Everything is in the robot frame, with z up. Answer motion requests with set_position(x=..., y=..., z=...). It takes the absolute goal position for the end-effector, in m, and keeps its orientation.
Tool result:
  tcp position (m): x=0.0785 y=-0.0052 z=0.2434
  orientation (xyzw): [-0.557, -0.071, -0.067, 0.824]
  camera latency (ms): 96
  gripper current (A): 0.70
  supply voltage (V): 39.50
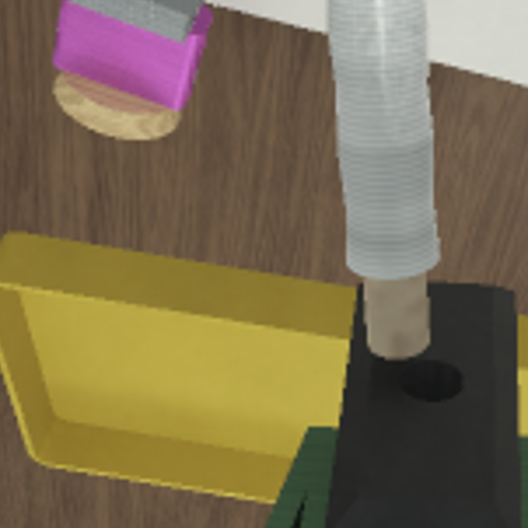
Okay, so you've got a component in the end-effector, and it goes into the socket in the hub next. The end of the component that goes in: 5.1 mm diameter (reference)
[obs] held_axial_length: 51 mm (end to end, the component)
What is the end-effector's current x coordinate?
0.0785
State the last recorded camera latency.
96 ms
